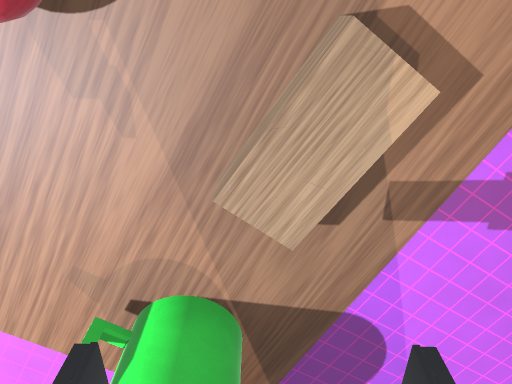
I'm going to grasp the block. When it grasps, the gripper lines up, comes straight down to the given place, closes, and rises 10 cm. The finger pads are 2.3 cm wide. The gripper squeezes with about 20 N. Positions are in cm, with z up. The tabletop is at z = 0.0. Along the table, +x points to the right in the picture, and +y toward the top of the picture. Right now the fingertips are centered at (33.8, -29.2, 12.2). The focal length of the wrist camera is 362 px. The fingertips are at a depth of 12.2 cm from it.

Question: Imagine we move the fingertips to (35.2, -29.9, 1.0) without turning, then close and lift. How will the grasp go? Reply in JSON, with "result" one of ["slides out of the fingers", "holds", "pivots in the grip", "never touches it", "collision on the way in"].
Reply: {"result": "slides out of the fingers"}

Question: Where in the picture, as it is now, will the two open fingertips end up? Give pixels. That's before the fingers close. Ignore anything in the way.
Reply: (197, 216) and (360, 217)

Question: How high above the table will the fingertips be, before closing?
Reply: 1.0 cm

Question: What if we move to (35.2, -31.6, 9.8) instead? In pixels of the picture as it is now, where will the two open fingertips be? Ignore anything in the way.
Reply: (168, 355) and (407, 357)

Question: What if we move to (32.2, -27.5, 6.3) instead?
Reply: (110, 228) and (329, 230)

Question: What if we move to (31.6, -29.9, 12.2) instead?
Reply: (43, 377) and (336, 380)

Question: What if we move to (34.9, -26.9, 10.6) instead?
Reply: (142, 279) and (433, 282)

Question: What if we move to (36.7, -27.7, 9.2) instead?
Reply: (200, 273) and (459, 276)
